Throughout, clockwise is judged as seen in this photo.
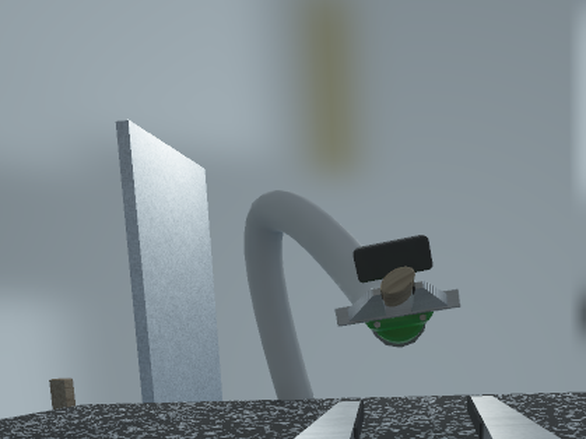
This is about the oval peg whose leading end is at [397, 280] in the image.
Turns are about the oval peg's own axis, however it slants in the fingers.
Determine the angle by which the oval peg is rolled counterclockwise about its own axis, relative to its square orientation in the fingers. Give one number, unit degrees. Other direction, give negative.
+23
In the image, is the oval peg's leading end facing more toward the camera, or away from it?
Toward
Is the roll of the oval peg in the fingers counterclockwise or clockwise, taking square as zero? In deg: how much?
Counterclockwise, 23°
